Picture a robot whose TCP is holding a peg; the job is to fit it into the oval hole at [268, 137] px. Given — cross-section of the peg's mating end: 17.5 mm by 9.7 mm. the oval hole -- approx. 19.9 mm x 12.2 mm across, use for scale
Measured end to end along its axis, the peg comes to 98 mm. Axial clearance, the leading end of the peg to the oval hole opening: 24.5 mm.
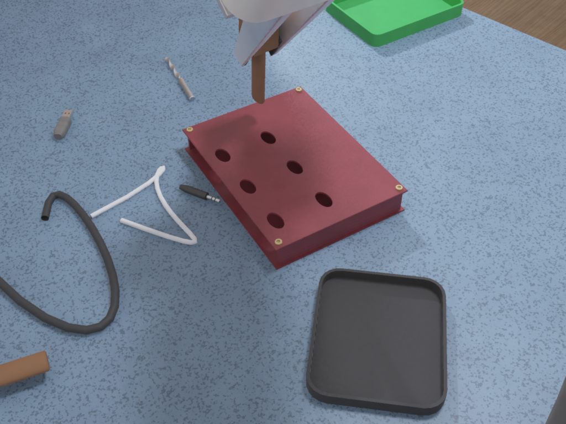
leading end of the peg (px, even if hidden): [258, 98]
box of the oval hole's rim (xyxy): [260, 131, 276, 143]
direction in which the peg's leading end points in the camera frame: [-0.04, 0.55, 0.84]
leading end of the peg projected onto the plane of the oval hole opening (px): [259, 118]
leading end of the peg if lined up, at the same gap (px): [267, 116]
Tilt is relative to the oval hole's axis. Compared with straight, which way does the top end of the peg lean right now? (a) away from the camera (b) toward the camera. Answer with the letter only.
b
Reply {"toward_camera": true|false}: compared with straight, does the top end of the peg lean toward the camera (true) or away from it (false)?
{"toward_camera": true}
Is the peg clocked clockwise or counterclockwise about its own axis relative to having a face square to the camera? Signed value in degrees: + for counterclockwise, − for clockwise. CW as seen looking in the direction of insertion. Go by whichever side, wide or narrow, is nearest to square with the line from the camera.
+31
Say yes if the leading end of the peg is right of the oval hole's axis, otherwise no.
no
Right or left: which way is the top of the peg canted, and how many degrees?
Right, 2 degrees
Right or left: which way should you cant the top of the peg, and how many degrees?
Left, 2 degrees
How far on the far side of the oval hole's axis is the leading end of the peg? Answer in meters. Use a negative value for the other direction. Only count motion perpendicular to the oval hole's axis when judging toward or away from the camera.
+0.0283
